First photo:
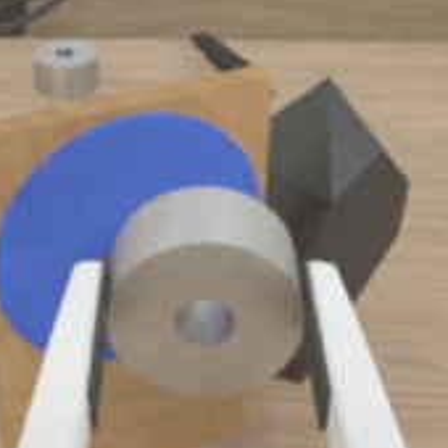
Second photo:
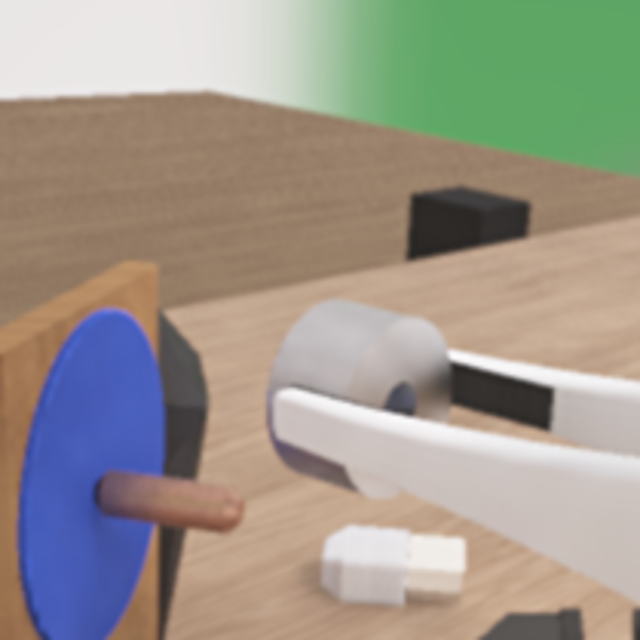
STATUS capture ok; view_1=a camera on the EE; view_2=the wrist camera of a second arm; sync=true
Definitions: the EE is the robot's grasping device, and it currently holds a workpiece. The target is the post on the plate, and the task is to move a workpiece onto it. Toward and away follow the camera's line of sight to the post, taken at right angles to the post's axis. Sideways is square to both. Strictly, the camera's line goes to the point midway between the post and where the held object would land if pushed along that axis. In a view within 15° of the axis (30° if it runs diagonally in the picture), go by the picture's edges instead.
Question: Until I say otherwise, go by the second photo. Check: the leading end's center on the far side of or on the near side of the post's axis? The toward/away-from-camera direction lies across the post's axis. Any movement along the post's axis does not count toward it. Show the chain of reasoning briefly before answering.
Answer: The second photo: leading end at (325, 388), post at (240, 512)
The first photo: leading end at (203, 263), post at (175, 324)
Let g be the gap along the axis, d the offset away from the second photo's camera, and s the offset downward in the second photo
s ≈ -24.1 mm
In the second photo it looks 11.5 mm out along the axis: 0.96 g + 0.27 d + 0.01 s = 11.5
In the first photo it looks 10.0 mm across the axis (right is positive): 0.68 d - 0.73 s = 10.0
Solving: g = 15.4 mm, d = -11.2 mm
Final answer: near side

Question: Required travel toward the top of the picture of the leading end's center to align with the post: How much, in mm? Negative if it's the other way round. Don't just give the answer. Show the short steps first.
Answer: Leading end at (325, 388), post at (240, 512)
Gap along the axis ≈ 15.3 mm
Pushed straight on, it lands at (240, 376)
Its miss has a component of 134.0 px toward the top of the picture
Scale that way ≈ 5.57 px/mm
Offset = 134.0 / 5.57 = 24.1 mm
Final answer: -24.1

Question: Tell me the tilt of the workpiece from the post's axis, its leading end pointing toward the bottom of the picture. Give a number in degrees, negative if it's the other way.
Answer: -8

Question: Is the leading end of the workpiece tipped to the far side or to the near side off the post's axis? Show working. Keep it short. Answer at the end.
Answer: If it were straight, the workpiece would be seen about 77° from end-on
It's seen about 53° from end-on
Its rear end leans 77 - 53 = 24° to the near side, so its leading end points to the far side
Final answer: far side
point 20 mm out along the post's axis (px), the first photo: (221, 388)
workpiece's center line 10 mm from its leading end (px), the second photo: (370, 401)
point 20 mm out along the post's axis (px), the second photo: (346, 527)
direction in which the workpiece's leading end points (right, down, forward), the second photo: [-0.84, -0.28, 0.47]
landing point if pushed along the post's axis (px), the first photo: (166, 218)
